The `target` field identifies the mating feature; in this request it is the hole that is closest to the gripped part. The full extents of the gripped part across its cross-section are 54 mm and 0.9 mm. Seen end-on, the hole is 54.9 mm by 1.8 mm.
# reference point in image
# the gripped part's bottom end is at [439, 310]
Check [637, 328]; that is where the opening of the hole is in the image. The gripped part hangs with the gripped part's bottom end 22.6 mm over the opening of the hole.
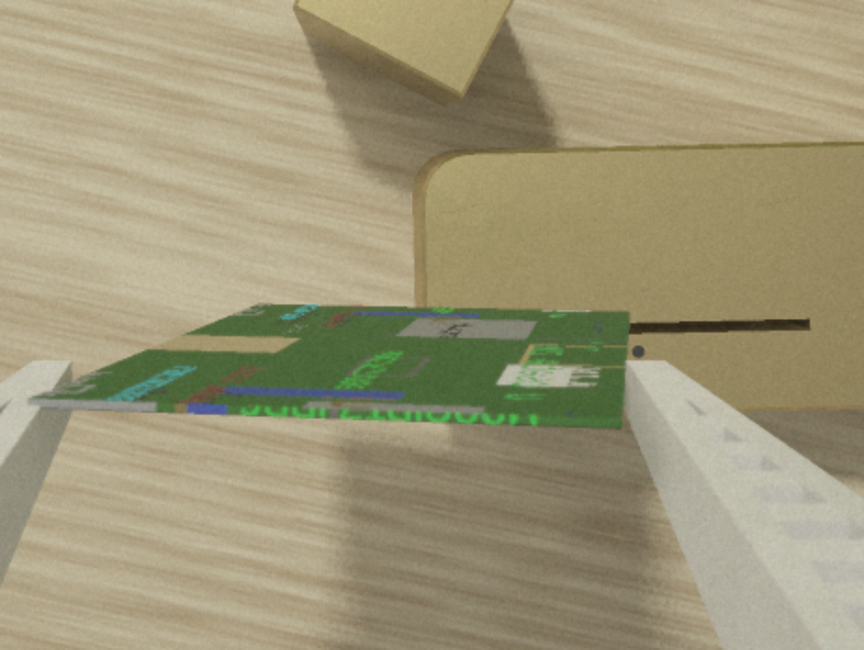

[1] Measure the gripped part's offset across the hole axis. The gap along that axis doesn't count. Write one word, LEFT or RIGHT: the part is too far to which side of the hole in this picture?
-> LEFT

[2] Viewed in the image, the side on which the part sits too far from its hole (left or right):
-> Left

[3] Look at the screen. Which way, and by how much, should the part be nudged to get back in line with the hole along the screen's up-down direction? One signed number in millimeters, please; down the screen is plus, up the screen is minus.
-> +5.3 mm

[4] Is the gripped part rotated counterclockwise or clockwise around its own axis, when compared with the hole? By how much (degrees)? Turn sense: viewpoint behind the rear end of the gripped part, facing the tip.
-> 1 degree clockwise

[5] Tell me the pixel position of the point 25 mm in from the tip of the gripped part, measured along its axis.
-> [414, 331]

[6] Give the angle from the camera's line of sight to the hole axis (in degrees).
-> 12

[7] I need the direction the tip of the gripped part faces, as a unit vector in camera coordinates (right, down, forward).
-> [0.19, -0.01, 0.98]

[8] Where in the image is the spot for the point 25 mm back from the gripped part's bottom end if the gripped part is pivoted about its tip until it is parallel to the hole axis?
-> [450, 331]

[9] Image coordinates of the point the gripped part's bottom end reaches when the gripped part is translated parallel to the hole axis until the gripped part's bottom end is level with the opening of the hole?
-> [432, 295]

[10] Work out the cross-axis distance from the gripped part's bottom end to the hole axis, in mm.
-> 33.1
